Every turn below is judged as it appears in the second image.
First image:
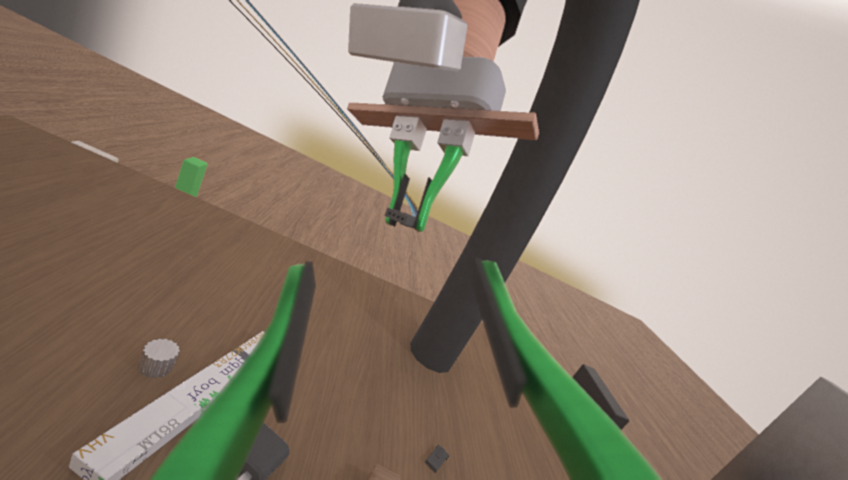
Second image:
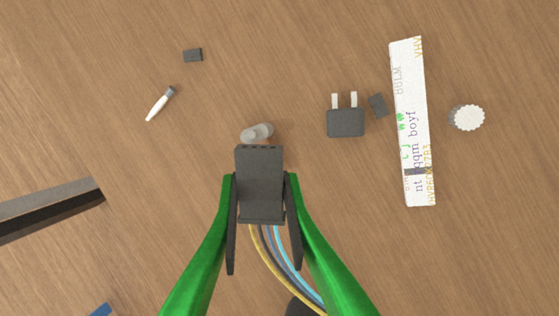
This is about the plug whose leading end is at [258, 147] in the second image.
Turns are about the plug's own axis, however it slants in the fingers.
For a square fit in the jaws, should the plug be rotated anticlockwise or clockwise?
anticlockwise
